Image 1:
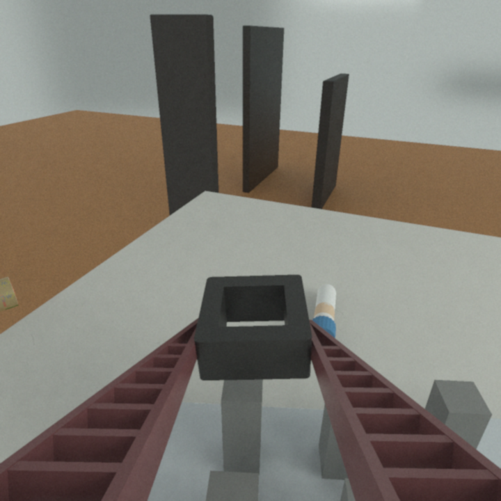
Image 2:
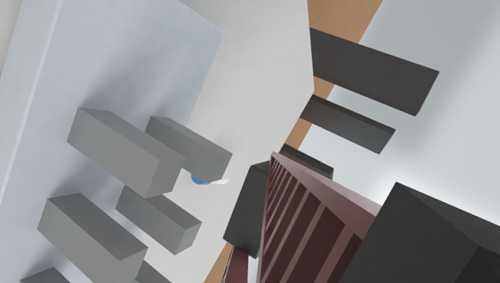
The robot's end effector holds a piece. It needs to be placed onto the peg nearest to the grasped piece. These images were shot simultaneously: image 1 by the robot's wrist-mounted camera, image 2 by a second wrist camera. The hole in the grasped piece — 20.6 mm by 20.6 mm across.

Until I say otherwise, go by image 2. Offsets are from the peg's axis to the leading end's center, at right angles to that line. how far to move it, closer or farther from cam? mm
closer, 4 mm
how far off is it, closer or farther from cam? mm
farther, 4 mm
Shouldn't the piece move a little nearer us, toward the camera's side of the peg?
Yes
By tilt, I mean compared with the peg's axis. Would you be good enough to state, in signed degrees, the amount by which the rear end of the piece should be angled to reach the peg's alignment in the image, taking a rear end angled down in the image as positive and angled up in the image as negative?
+3°
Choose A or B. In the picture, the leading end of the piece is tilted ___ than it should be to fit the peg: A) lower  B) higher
A
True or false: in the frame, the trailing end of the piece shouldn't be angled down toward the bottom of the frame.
False
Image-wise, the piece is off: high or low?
Low
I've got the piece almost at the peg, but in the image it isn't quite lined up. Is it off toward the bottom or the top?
bottom
